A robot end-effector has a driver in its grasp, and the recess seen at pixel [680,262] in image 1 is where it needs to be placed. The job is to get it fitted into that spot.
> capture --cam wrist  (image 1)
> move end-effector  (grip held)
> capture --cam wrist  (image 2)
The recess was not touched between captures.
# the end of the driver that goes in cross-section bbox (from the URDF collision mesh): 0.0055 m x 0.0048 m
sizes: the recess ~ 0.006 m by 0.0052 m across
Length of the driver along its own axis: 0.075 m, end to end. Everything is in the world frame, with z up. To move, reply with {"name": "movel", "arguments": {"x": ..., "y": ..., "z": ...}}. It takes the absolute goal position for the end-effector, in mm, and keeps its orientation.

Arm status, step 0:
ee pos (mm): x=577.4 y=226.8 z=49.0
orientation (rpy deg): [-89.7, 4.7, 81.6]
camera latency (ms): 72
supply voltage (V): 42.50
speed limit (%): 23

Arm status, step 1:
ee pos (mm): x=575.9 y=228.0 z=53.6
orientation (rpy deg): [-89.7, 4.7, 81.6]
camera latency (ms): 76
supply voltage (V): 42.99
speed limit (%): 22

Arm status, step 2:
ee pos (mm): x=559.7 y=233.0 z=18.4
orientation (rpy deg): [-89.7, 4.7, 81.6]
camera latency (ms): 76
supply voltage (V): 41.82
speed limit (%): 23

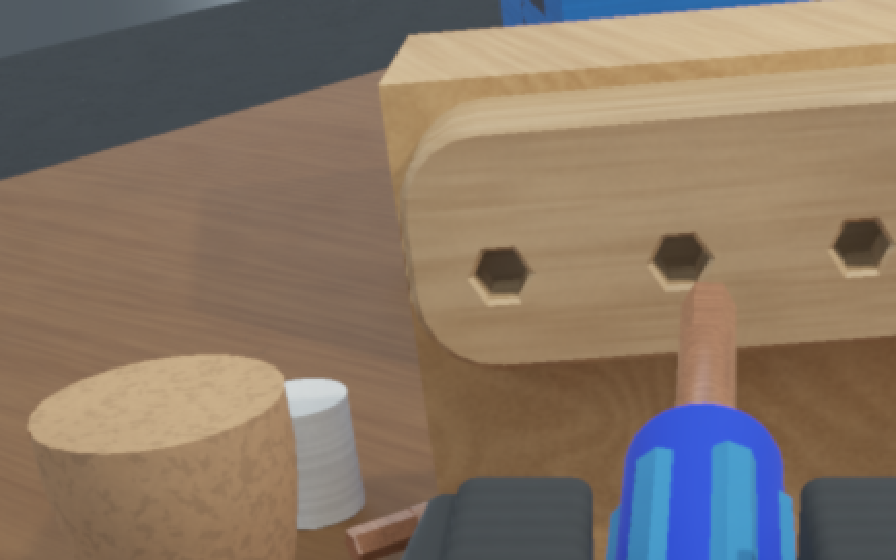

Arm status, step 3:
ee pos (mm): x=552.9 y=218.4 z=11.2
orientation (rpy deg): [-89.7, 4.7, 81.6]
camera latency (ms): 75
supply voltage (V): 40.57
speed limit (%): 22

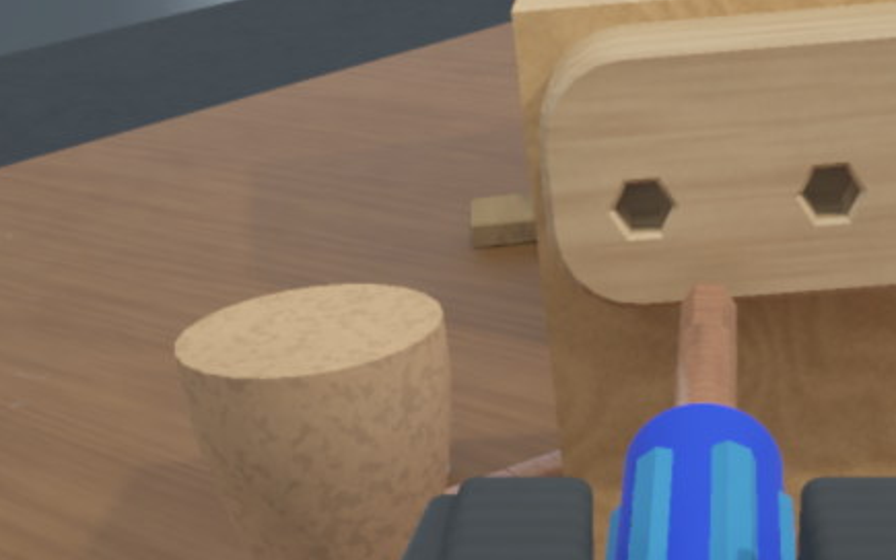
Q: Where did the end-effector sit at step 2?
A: x=559.7 y=233.0 z=18.4

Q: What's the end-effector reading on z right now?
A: 11.2
